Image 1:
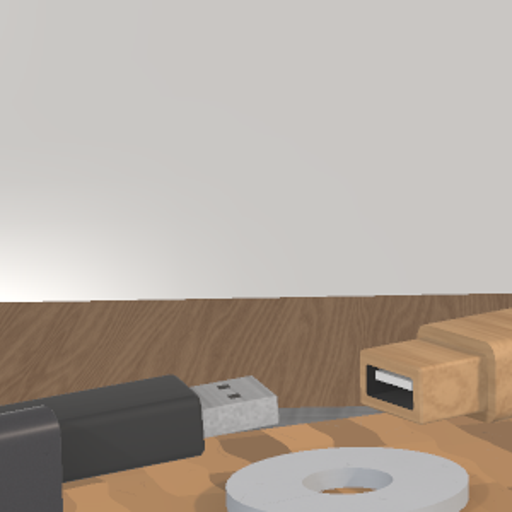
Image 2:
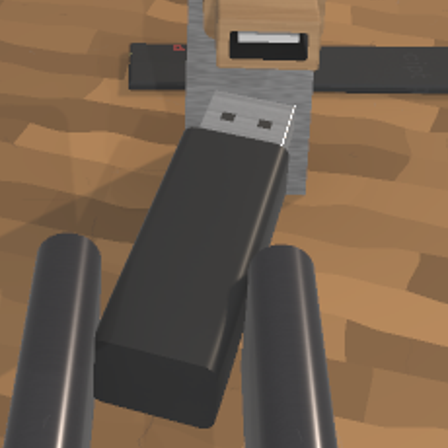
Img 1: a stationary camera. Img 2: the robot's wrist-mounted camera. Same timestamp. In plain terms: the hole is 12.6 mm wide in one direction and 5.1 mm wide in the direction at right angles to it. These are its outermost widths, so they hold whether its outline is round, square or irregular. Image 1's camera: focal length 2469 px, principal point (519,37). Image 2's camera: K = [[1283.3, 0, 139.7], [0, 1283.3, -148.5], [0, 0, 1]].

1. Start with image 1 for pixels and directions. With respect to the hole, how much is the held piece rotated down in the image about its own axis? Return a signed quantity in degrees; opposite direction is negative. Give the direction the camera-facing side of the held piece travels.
1

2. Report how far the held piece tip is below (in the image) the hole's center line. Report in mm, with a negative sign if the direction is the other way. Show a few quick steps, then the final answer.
Tip at (266,399), hole at (389,387)
Gap along the axis ≈ 20.6 mm
Pushed straight in, it lands at (377,376)
Its miss has a component of 12.9 px up in the image
Scale that way ≈ 6.46 px/mm
Offset = 12.9 / 6.46 = 2.0 mm
Answer: -2.0

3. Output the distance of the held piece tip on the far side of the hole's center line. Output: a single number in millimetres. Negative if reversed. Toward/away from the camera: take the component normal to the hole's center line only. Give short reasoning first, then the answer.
Image 1: tip at (266,399), hole at (389,387)
Image 2: tip at (254,110), hole at (268,46)
Let g be the gap along the axis, d the offset away from image 1's camera, and s the offset downward in image 1
s ≈ -2.0 mm
In image 1 it looks 18.6 mm out along the axis: 0.83 g + 0.56 d = 18.6
In image 2 it looks -3.1 mm across the axis (right is positive): -0.99 d + 0.16 s = -3.1
Solving: g = 20.5 mm, d = 2.8 mm
Answer: 2.8

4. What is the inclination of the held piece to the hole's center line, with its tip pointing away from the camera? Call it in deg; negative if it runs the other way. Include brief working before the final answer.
If it were straight, the held piece would be seen about 59° from end-on
It's seen about 74° from end-on
Its back end leans 74 - 59 = 15° away from the camera, so its tip points toward the camera
Answer: -15
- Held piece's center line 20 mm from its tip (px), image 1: (137,423)
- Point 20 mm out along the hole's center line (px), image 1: (281,409)
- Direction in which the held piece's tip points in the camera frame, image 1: [0.91, -0.12, 0.39]
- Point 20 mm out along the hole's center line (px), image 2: (276,115)
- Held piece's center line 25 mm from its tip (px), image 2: (212,223)
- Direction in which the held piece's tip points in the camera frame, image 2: [0.29, -0.40, 0.87]
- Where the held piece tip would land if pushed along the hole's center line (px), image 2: (248,39)

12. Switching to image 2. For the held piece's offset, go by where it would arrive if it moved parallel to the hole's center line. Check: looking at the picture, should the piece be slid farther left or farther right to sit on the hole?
Farther right

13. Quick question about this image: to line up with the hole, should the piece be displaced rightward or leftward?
It should be displaced rightward.
